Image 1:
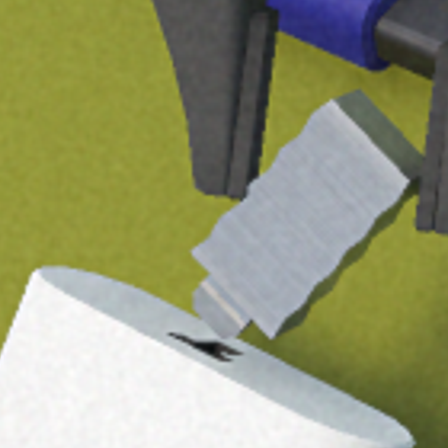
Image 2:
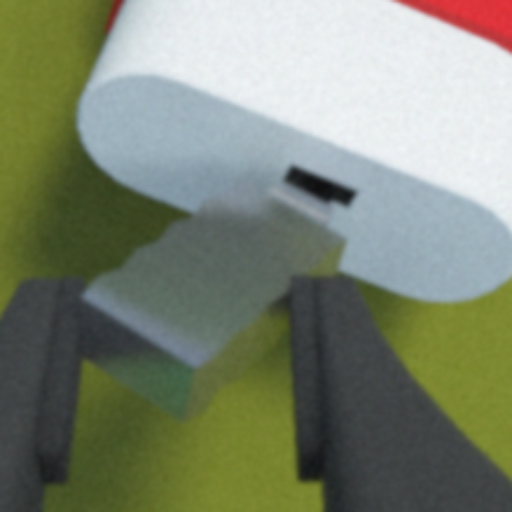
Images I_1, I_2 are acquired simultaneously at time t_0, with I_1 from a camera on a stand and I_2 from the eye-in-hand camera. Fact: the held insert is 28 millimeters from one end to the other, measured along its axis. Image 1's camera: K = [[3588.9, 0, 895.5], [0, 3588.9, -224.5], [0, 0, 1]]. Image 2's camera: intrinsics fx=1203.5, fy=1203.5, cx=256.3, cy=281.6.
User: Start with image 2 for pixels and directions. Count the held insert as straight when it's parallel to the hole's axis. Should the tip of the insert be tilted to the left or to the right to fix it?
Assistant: The tip should be tilted to the left.
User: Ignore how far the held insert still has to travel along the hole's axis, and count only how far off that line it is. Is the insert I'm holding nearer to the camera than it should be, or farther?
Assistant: It's nearer than it should be.
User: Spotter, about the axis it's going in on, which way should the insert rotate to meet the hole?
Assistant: Clockwise
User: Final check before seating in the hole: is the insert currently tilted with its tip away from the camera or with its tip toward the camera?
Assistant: It is tilted with its tip 12° away from the camera.
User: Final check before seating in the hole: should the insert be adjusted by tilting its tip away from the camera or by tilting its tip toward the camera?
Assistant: It should be adjusted by tilting its tip 12° toward the camera.
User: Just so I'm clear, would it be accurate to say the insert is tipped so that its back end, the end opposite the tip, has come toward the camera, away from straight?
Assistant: Yes
